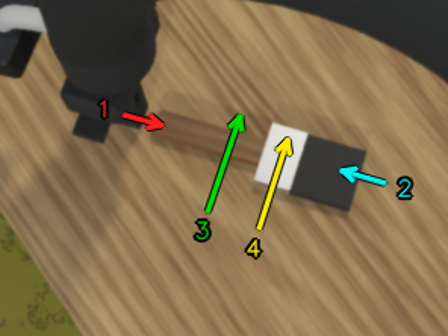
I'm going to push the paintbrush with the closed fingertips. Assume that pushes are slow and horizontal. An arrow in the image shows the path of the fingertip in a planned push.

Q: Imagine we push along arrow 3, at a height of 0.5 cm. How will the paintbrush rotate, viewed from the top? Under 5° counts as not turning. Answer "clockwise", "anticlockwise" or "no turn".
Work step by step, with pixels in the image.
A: The push goes from (208, 210) to (240, 116).
In the image, it goes mostly up.
The center of mass is at (272, 156).
The push's line passes left of the center of mass.
Pushing up, left of the center of mass, turns it clockwise.
Answer: clockwise
